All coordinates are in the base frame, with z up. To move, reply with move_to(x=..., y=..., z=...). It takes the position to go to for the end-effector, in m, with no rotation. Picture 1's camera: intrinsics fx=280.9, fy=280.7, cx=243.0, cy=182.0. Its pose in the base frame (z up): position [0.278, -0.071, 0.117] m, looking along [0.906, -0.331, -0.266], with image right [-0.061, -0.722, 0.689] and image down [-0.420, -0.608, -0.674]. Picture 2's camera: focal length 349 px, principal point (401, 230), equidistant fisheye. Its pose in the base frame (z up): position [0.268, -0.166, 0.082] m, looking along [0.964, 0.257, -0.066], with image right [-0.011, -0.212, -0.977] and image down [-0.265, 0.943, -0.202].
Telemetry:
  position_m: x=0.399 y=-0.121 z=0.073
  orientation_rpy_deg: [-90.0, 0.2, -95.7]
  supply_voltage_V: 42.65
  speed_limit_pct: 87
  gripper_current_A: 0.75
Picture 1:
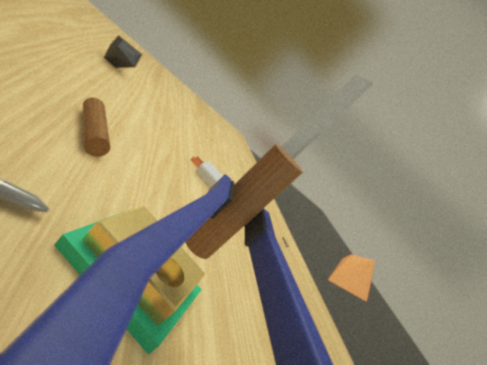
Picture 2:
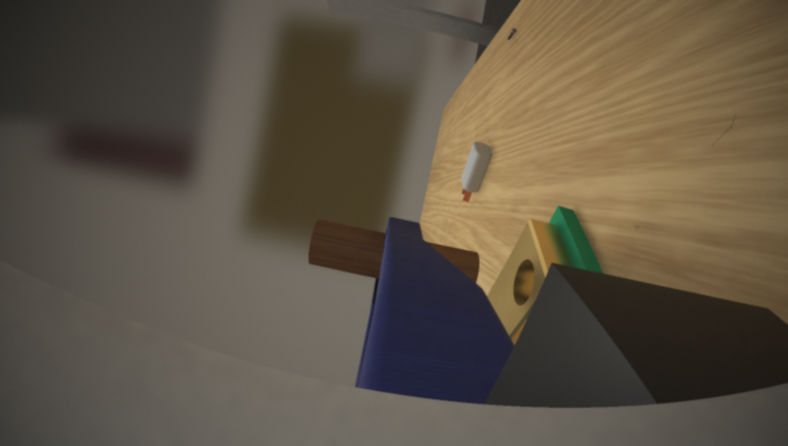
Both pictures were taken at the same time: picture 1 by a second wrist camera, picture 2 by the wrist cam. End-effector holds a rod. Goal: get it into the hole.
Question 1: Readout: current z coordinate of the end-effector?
0.073 m
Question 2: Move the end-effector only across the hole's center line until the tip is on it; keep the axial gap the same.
move_to(x=0.400, y=-0.121, z=0.073)
